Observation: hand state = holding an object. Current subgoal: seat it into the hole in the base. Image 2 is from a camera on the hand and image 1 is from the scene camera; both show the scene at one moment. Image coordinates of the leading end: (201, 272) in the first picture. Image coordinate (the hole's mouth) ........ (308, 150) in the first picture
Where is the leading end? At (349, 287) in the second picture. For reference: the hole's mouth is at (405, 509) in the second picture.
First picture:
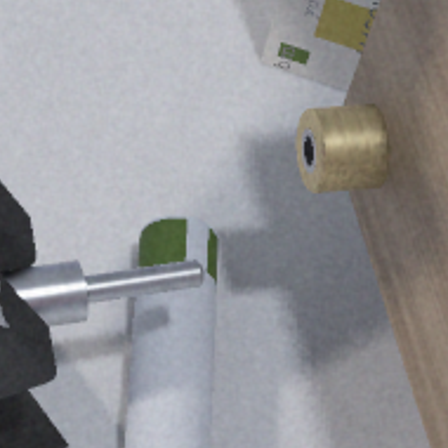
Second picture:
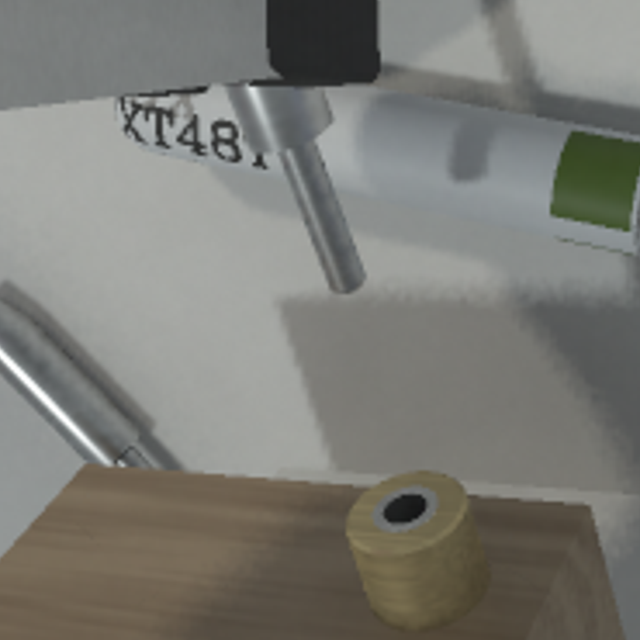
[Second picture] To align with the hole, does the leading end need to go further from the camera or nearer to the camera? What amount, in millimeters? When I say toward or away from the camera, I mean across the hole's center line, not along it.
17.8 mm nearer

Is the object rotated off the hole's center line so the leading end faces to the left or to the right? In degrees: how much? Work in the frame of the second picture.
3° right

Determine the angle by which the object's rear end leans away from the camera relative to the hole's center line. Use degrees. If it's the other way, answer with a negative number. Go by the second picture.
3

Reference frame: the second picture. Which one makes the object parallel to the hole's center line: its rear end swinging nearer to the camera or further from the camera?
nearer

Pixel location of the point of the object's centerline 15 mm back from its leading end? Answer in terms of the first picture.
(101, 287)

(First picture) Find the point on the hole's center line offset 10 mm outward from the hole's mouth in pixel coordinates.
(240, 155)

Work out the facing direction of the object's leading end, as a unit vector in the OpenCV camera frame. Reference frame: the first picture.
[0.98, -0.13, 0.17]

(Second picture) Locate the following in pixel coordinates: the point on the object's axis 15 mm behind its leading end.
(301, 158)

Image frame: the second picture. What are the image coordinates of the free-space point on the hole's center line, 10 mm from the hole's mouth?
(378, 424)

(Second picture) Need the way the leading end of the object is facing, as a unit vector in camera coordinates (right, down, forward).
[0.30, 0.89, 0.35]

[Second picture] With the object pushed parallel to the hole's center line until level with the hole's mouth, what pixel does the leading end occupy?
(387, 407)

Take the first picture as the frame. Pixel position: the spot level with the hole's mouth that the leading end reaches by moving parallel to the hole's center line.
(302, 264)

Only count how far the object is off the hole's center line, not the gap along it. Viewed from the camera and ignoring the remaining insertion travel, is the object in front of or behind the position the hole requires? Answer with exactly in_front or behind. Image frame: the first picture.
behind

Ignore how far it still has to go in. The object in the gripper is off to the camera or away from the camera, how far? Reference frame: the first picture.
Away from the camera, 7.5 mm.
